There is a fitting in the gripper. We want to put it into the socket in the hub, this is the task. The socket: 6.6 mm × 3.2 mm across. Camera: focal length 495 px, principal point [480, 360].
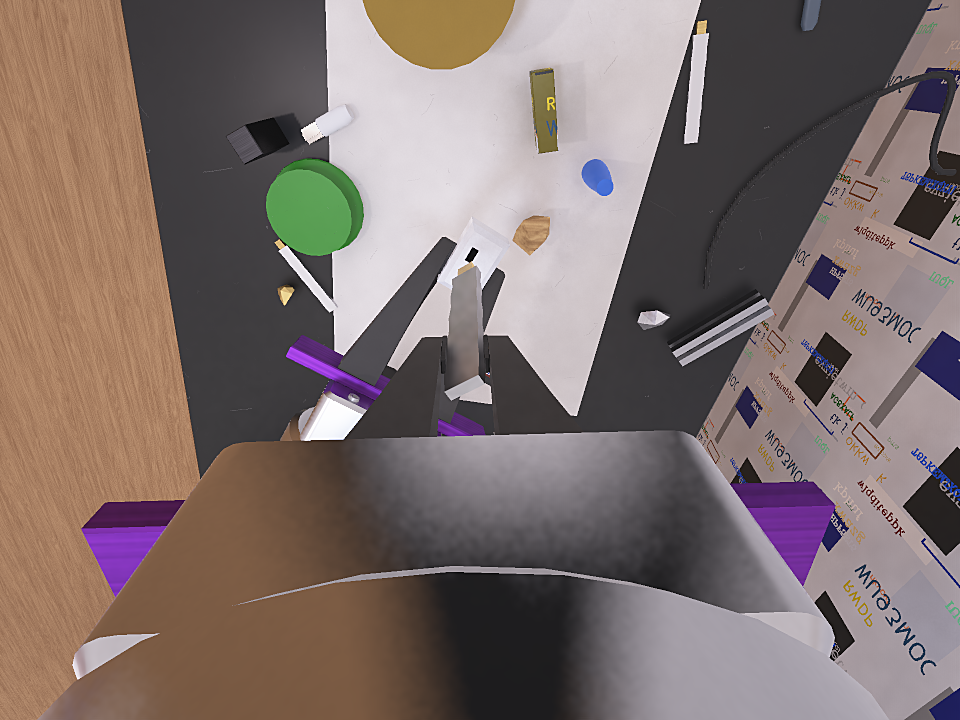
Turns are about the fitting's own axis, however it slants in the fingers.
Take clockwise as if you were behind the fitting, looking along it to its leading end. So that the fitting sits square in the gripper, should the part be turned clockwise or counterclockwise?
Clockwise
